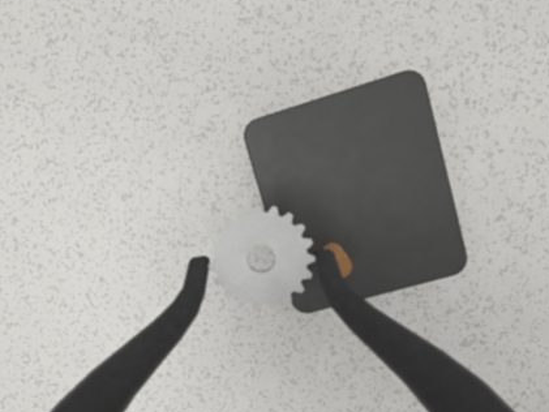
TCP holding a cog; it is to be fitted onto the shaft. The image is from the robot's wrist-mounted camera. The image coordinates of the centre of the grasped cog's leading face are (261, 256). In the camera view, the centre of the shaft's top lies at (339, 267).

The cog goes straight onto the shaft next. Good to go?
No. Tilt the cog's back end 5 degrees left and 4 degrees down in the image, pivoting on its leading end. Shift the cog 24 mm right and 3 mm down in the image. Then guide it straight on.
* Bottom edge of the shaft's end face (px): (339, 274)
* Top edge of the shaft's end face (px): (339, 259)
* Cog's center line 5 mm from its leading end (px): (261, 257)
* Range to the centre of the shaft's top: 15.4 cm
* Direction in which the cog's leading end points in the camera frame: [0.02, -0.09, 1.00]
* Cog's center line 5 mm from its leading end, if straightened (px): (259, 259)
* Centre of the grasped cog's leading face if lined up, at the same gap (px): (340, 268)
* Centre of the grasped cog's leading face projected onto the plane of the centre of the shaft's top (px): (261, 255)
